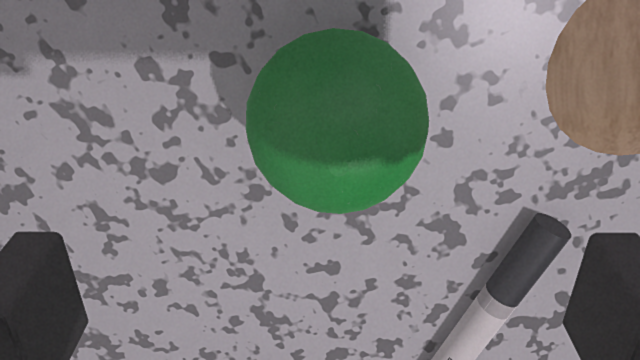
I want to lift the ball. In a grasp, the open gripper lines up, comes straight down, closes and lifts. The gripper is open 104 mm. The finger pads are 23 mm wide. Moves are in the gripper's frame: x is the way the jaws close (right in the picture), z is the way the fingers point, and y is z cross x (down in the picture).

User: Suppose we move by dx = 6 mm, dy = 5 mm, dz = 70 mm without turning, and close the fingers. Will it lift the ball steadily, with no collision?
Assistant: Yes
